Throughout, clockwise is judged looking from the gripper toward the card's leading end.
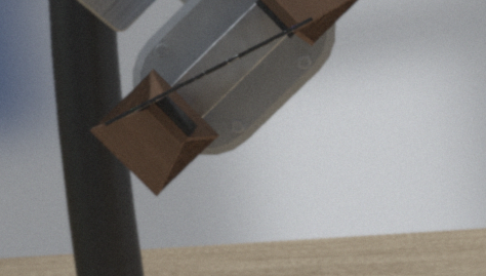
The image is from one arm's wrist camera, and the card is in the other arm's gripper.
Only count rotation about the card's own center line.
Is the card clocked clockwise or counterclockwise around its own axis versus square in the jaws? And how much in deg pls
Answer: 17° counterclockwise
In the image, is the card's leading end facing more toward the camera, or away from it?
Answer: Toward
